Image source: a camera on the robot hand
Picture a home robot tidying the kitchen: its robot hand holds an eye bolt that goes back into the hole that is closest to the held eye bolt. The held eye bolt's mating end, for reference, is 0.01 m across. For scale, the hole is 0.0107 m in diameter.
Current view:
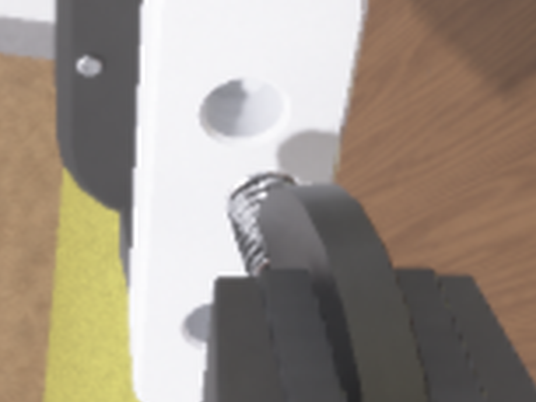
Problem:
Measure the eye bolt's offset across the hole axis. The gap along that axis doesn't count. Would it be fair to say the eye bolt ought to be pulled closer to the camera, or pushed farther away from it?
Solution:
pulled

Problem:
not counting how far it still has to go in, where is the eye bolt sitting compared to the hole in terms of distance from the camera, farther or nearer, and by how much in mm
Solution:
farther, 5.6 mm

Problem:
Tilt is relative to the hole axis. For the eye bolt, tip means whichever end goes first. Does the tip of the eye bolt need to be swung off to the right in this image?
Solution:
Yes.

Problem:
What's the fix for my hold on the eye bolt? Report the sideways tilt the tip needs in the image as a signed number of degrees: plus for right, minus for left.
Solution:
5°
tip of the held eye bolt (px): (261, 196)
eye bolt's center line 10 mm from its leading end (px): (282, 255)
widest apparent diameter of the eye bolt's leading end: 74 px
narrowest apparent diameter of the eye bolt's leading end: 52 px
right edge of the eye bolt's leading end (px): (298, 187)
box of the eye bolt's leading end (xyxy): [225, 169, 298, 223]
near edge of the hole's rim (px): (238, 83)
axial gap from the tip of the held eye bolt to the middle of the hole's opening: 10.1 mm
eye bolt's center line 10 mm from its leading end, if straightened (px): (275, 256)
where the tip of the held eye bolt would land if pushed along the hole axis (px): (250, 143)
